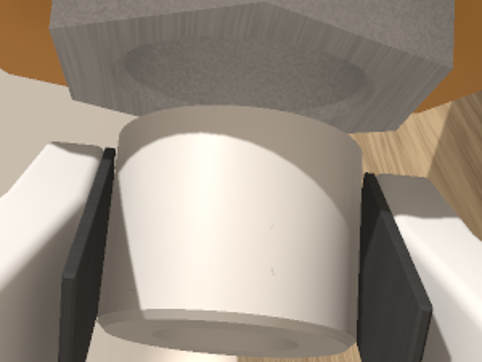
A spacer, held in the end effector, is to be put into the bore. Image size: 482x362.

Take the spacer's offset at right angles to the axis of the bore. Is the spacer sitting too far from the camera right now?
No

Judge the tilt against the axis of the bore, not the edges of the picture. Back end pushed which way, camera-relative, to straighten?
Away from the camera.

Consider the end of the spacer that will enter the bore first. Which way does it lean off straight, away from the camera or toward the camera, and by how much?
Away from the camera, 5°
